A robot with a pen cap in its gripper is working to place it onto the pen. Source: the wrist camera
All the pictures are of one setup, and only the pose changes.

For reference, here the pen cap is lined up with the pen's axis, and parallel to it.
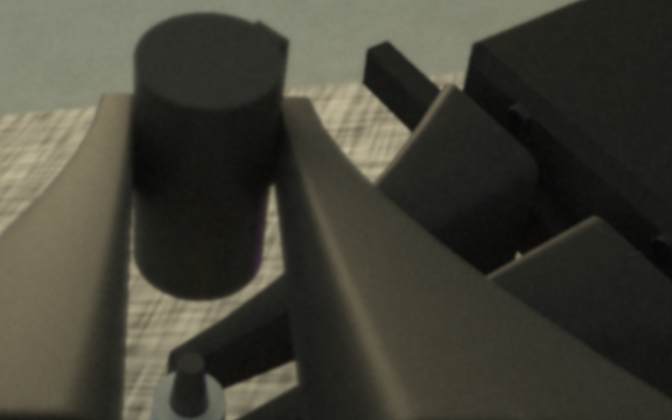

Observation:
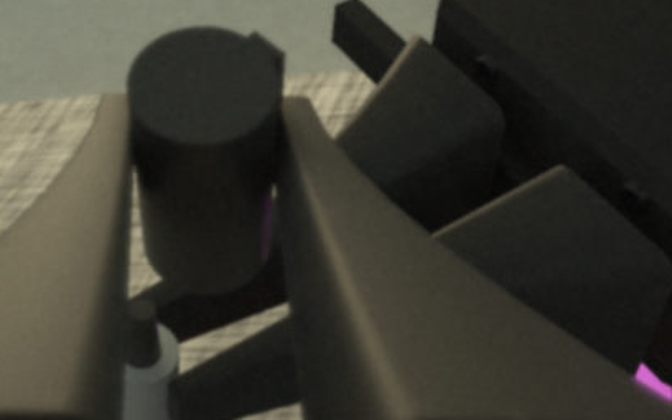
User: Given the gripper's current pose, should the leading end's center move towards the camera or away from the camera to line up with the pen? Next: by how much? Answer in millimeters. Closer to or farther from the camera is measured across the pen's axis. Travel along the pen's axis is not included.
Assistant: Towards, 1.3 mm
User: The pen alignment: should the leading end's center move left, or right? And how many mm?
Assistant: Left, 8.5 mm
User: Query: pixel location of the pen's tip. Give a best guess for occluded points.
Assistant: [141, 309]
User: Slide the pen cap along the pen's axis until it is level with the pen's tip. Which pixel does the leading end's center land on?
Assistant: [202, 305]

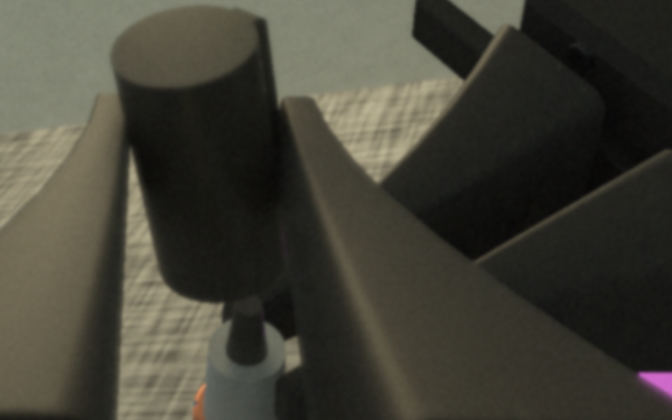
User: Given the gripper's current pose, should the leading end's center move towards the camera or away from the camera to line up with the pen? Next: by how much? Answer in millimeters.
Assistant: Away, 2.4 mm
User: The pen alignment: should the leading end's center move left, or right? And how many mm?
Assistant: Right, 3.5 mm
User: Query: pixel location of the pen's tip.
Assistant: [248, 305]
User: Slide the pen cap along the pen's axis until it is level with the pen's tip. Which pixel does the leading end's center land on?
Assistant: [222, 317]

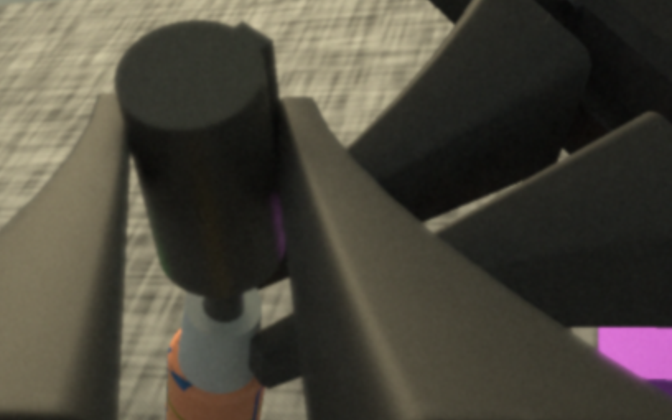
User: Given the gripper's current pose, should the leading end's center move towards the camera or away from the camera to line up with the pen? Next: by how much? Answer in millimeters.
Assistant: Away, 1.5 mm
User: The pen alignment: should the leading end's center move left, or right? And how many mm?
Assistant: Right, 1.1 mm
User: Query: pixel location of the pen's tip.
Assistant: [227, 265]
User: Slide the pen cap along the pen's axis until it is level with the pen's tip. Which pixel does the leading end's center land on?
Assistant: [218, 273]

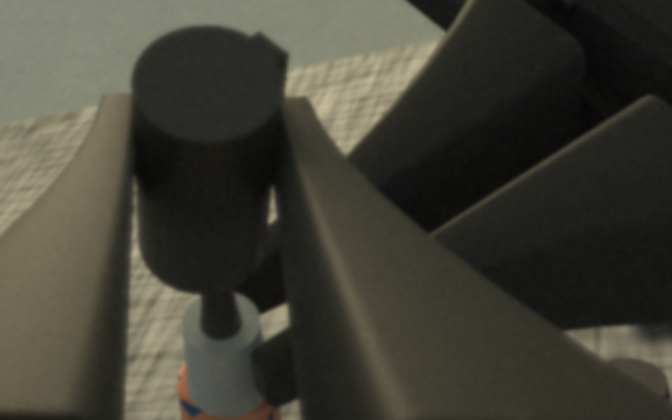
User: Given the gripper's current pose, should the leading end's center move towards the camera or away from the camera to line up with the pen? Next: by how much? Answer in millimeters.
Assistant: Towards, 1.2 mm
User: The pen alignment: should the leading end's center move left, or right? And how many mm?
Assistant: Right, 1.3 mm
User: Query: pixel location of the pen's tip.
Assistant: [216, 278]
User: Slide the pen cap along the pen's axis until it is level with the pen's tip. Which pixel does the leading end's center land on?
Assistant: [205, 273]

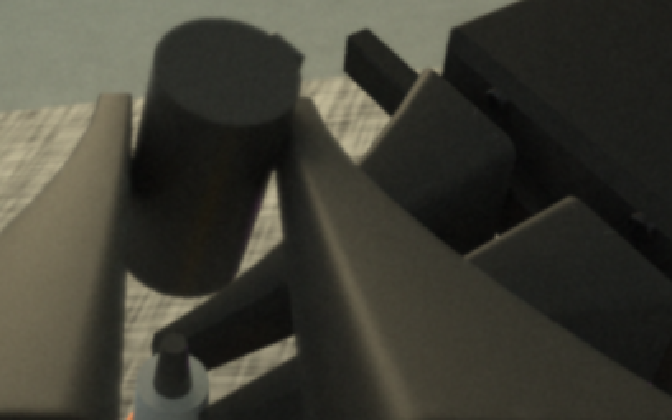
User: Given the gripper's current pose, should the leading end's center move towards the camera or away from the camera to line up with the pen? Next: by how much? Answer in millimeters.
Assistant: Away, 2.0 mm
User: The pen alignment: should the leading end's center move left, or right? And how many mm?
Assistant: Left, 0.2 mm
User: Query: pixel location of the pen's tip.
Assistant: [174, 343]
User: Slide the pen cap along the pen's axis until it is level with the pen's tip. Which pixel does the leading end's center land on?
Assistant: [174, 354]

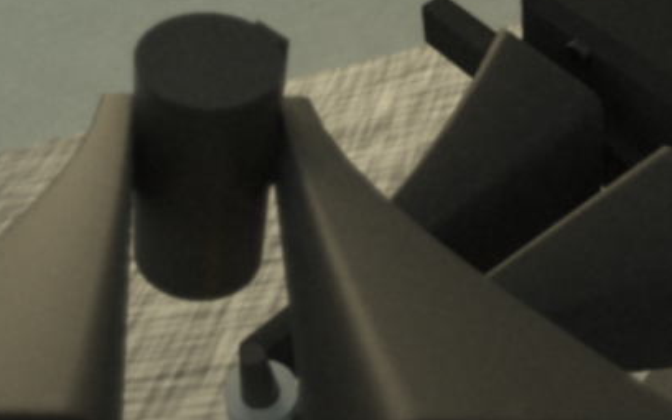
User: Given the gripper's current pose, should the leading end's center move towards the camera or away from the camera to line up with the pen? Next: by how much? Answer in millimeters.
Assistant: Towards, 0.7 mm
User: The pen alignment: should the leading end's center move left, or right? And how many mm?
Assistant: Right, 3.7 mm
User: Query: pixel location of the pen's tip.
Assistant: [251, 353]
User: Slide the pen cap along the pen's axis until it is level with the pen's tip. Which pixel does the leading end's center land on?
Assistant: [224, 355]
